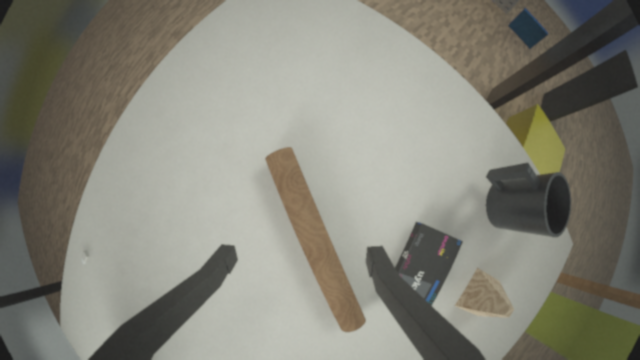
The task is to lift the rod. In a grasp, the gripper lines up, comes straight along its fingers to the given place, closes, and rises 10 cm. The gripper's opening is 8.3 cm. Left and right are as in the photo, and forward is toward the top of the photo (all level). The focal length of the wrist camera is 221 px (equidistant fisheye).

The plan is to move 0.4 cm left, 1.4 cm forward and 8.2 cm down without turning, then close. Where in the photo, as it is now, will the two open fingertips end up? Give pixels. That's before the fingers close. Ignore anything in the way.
(263, 218) and (347, 218)

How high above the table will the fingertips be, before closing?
2.3 cm

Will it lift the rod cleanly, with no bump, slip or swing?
No.
